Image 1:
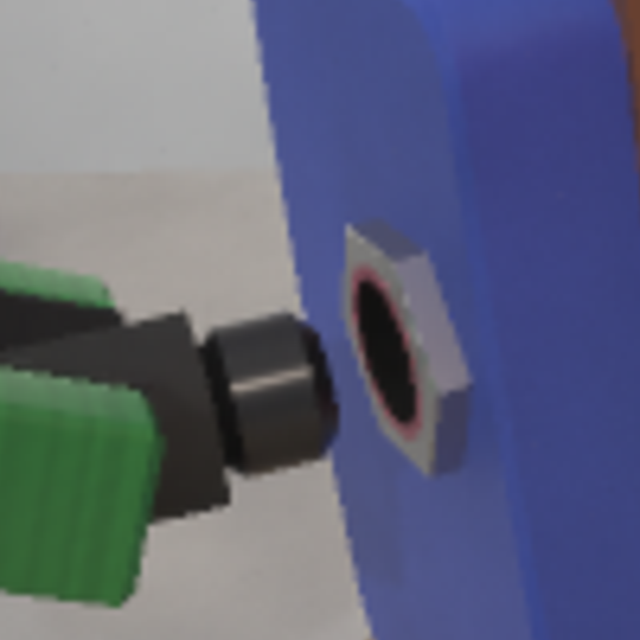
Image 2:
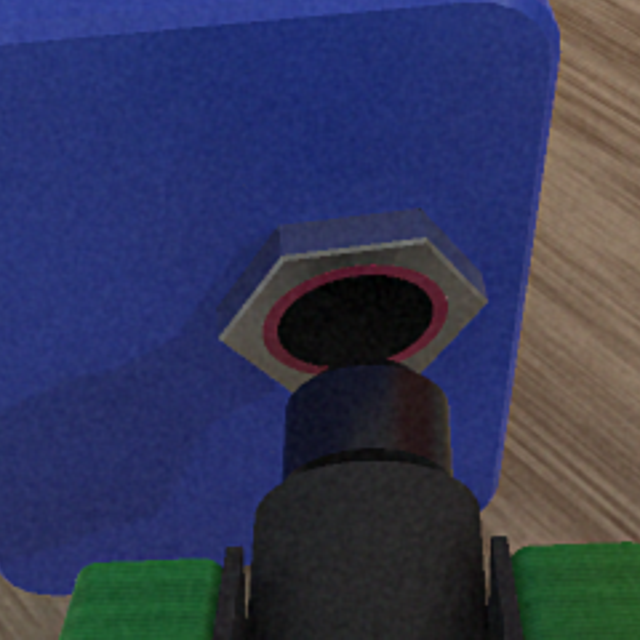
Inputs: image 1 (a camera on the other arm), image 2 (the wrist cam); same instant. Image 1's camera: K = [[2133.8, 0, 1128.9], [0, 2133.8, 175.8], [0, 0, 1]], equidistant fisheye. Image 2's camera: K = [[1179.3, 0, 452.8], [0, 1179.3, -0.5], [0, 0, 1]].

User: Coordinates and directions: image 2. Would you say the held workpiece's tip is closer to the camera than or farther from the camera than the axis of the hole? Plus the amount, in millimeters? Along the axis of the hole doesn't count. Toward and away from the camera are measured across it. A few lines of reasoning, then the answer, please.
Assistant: Image 2: tip at [367, 389], hole at [356, 322]
Image 1: tip at [325, 380], hole at [385, 352]
Let g be the gap along the axis, d the offset away from image 2's camera, and s the offset to the right in image 2
s ≈ 0.1 mm
In image 2 it looks 7.0 mm out along the axis: 0.83 g + 0.56 d = 7.0
In image 1 it looks 1.0 mm across the axis (down is positive): 0.95 d + 0.32 s = 1.0
Solving: g = 7.7 mm, d = 1.0 mm
=> 1.0 mm farther
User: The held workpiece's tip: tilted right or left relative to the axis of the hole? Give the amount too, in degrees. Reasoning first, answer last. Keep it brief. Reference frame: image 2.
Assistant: Tip at [367, 389]
20 mm back along its center line: [368, 581]
If it were straight, that would be at [396, 579]
The difference has a component of 28.1 px left
At about 10.81 px/mm, that's 28.1 / 10.81 = 2.6 mm
Its tail end leans asin(2.6 / 20) = 7° that way, so its tip points right
=> 7° right
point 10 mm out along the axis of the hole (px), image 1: [304, 377]
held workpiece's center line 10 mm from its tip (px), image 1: [240, 400]
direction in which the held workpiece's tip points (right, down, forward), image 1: [0.84, -0.20, 0.50]
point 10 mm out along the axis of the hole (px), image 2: [368, 404]
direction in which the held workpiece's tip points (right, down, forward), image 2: [-0.06, -0.64, 0.76]
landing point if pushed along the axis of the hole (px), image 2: [357, 328]
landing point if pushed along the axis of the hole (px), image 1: [387, 361]
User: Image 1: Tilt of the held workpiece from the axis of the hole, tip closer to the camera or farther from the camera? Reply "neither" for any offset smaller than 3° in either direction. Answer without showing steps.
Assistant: closer
